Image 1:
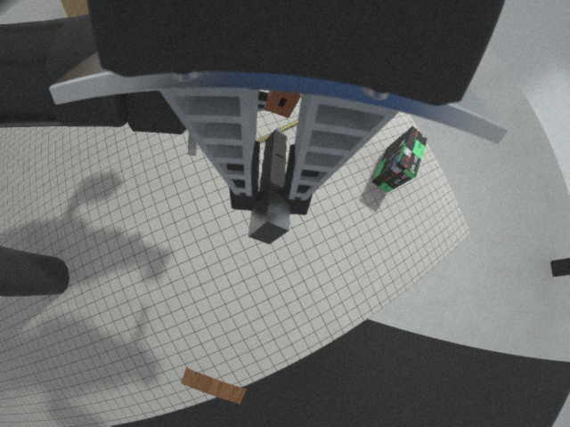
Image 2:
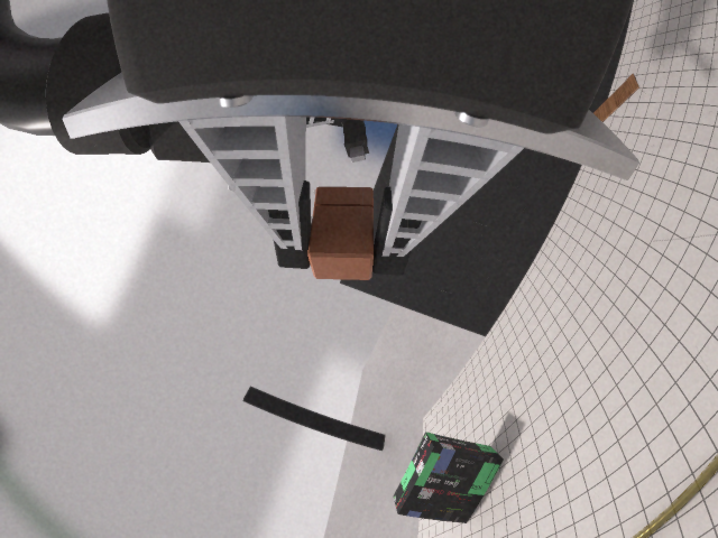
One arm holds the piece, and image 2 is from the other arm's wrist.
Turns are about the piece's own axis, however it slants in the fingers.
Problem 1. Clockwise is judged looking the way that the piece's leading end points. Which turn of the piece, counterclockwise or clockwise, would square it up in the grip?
Counterclockwise

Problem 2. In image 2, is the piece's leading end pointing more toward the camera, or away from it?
Toward

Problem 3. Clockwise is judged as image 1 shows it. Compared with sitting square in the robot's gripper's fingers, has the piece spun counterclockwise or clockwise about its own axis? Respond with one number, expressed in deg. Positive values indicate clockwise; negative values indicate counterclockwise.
30
